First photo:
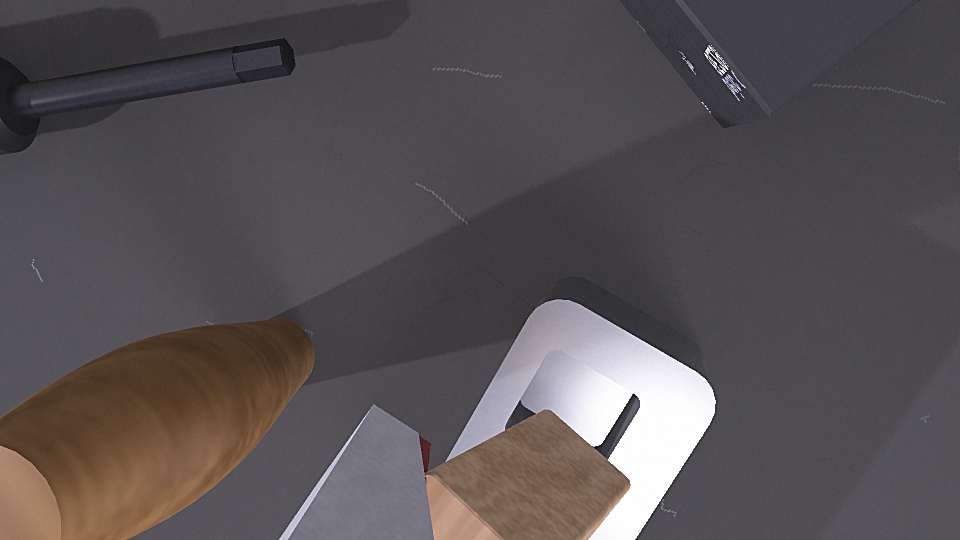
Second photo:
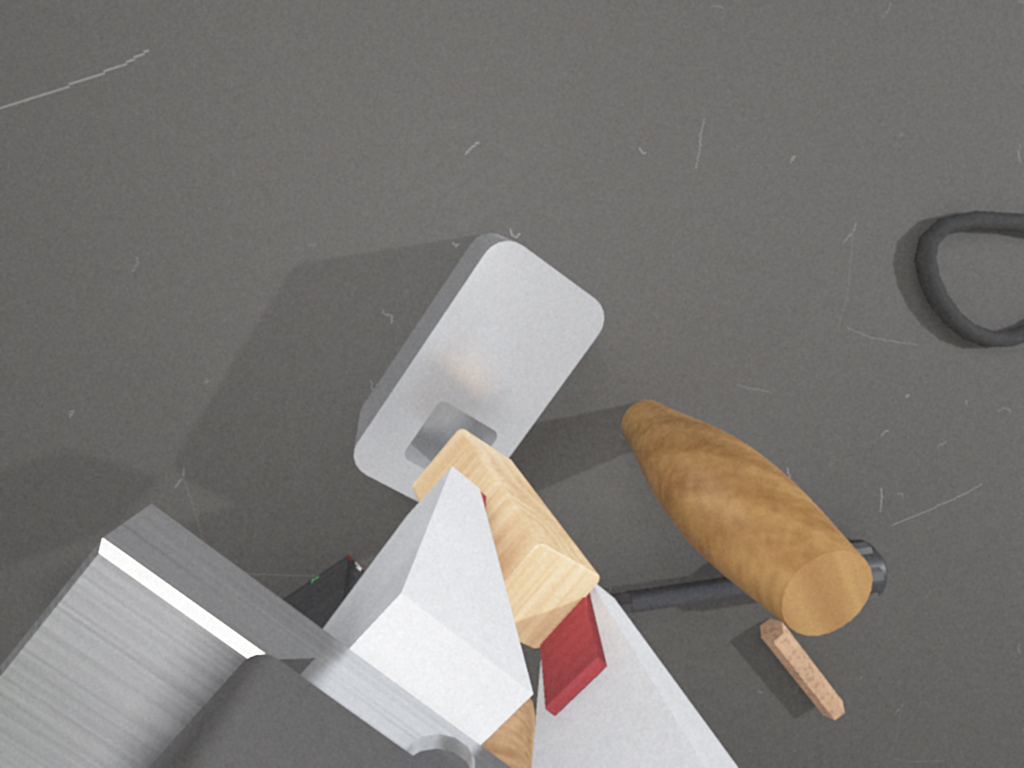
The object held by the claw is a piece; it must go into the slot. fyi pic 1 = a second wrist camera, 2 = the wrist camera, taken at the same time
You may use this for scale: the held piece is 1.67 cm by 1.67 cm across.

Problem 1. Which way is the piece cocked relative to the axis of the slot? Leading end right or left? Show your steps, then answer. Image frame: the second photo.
Leading end at [463, 474]
30 mm back along its center line: [518, 565]
If it were straight, that would be at [482, 554]
The difference has a component of 33.2 px right
At about 5.89 px/mm, that's 33.2 / 5.89 = 5.6 mm
Its rear end leans asin(5.6 / 30) = 11° that way, so its leading end points left
Answer: left
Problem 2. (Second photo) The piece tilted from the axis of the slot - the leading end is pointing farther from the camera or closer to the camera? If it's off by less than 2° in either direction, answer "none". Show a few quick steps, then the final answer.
Leading end at [463, 474]
30 mm back along its center line: [518, 565]
If it were straight, that would be at [482, 554]
The difference has a component of 22.9 px farther from the camera
At about 4.95 px/mm, that's 22.9 / 4.95 = 4.6 mm
Its rear end leans asin(4.6 / 30) = 9° that way, so its leading end points closer to the camera
Answer: closer
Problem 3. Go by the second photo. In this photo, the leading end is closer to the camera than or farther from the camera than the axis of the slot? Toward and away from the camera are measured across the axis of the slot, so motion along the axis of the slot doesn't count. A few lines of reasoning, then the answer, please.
The second photo: leading end at [463, 474], slot at [451, 445]
The first photo: leading end at [556, 485], slot at [571, 416]
Let g be the gap along the axis, d the offset away from the second photo's camera, and s the offset to the right in the second photo
s ≈ 1.2 mm
In the second photo it looks 6.7 mm out along the axis: 0.41 g + 0.91 d - 0.01 s = 6.7
In the first photo it looks 10.2 mm out along the axis: 0.31 g - 0.81 d + 0.49 s = 10.2
Solving: g = 23.1 mm, d = -3.0 mm
Answer: closer
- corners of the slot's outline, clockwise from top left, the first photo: [551, 345], [645, 400], [591, 486], [500, 432]
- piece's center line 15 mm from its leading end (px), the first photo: [519, 514]
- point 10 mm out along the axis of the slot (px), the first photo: [566, 435]
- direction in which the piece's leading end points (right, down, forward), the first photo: [0.40, -0.03, 0.92]
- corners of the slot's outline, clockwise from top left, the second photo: [441, 398], [500, 433], [460, 488], [401, 456]
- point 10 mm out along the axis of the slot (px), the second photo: [455, 462]
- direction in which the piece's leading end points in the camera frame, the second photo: [-0.39, -0.40, 0.83]
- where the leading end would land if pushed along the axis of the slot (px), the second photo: [453, 432]
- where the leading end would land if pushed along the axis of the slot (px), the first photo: [570, 435]
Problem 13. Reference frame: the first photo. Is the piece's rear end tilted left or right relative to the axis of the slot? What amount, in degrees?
14° left
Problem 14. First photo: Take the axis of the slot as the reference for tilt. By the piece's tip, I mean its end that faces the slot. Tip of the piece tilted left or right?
Right
